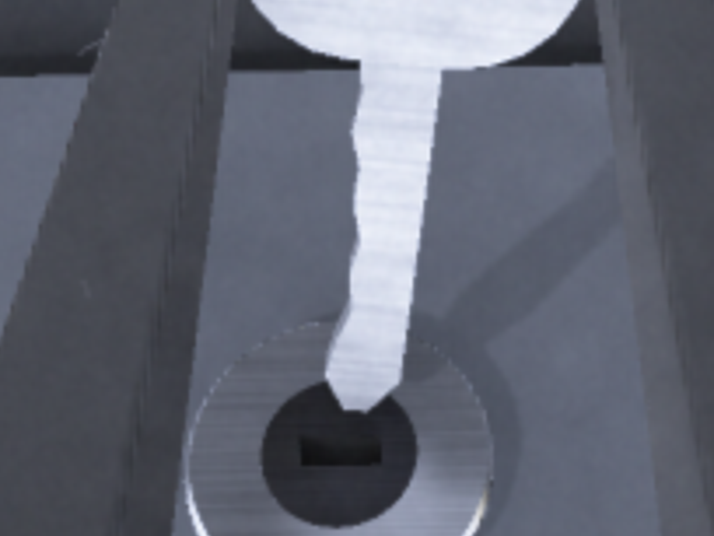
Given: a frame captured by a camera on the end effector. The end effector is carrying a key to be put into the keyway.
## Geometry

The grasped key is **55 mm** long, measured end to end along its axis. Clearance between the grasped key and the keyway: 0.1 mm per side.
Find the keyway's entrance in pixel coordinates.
(339, 451)
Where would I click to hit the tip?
(355, 400)
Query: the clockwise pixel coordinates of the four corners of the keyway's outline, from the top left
(298, 437), (380, 435), (380, 465), (297, 467)
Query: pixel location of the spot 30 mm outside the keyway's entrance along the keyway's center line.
(324, 200)
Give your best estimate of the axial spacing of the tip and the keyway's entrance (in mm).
2 mm
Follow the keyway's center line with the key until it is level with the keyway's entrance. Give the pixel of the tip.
(356, 416)
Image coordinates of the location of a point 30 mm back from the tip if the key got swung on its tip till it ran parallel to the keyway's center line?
(344, 142)
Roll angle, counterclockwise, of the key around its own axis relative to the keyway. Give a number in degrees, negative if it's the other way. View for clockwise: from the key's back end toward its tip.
-2
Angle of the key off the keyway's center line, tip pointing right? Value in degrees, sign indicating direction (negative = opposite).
-8
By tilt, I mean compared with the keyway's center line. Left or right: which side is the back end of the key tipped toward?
Right
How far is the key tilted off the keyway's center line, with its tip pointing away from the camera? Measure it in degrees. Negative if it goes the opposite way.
-18
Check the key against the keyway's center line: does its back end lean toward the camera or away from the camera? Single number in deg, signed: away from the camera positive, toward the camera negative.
+18
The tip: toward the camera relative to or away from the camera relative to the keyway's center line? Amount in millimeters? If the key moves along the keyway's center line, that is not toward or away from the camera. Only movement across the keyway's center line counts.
away, 3 mm
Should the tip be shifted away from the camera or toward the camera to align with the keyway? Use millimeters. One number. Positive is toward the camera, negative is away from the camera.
+3
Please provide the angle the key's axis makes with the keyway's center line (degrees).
19 degrees
